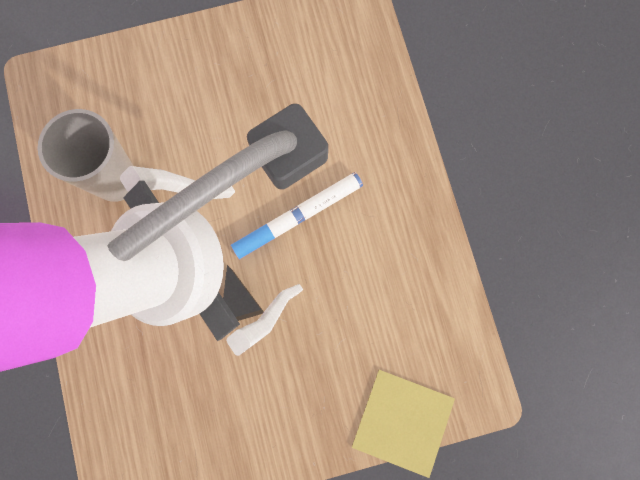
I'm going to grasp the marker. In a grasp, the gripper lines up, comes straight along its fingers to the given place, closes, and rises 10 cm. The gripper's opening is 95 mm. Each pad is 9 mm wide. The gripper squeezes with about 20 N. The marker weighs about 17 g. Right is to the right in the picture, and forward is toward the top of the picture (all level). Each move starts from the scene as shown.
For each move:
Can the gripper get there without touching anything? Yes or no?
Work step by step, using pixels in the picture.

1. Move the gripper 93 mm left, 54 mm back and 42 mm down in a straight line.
Path of the gripper's tip: (263, 240) to (161, 309)
Height above the table: 85 mm to 43 mm
Nothing is in the way.
Answer: Yes

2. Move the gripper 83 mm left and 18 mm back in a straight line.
Path of the gripper's tip: (263, 240) to (162, 261)
Height above the table: 85 mm to 85 mm
Nothing is in the way.
Answer: Yes

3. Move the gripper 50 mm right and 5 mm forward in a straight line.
Path of the gripper's tip: (263, 240) to (322, 234)
Height above the table: 85 mm to 85 mm
Nothing is in the way.
Answer: Yes
